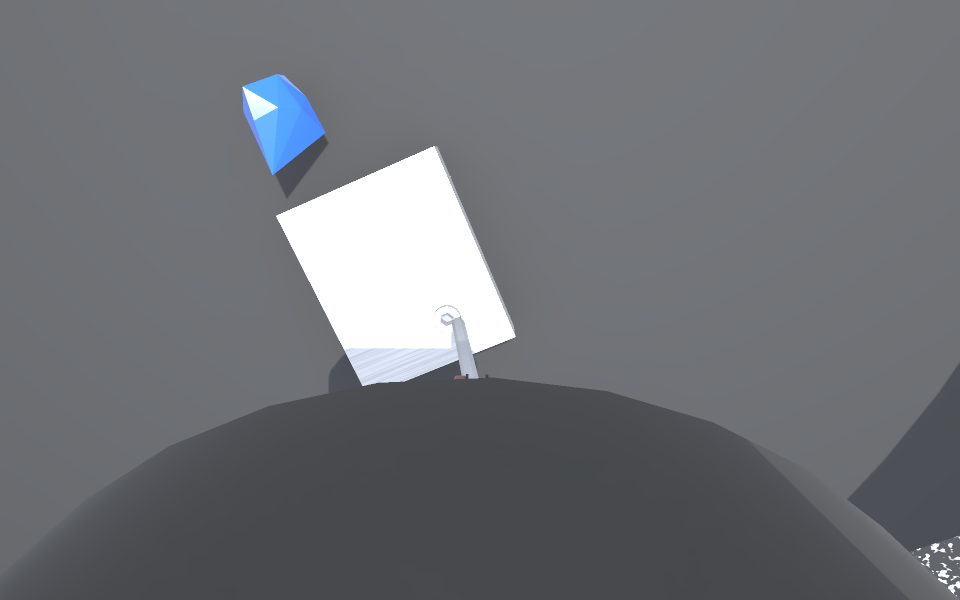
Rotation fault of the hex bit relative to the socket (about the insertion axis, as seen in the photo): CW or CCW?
CW

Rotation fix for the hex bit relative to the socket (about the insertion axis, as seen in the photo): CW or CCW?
CCW

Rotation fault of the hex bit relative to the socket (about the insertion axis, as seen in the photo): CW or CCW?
CW

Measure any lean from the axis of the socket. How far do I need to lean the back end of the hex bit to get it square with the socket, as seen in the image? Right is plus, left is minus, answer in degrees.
-7°

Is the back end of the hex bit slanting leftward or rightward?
It slants rightward.

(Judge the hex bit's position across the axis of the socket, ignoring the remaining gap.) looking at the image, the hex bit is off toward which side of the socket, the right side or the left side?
the right side

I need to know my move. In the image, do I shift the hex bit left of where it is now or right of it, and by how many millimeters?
Left of it, 4 mm

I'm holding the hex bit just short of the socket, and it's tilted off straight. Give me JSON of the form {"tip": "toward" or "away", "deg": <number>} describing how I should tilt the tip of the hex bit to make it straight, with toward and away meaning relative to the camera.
{"tip": "away", "deg": 3}
